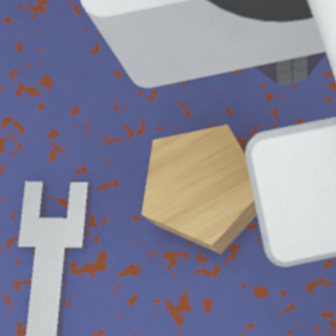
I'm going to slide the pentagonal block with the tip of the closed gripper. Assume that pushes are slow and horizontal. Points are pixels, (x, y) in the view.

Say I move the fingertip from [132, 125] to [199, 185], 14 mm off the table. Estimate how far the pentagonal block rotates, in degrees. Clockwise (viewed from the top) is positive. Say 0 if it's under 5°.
0
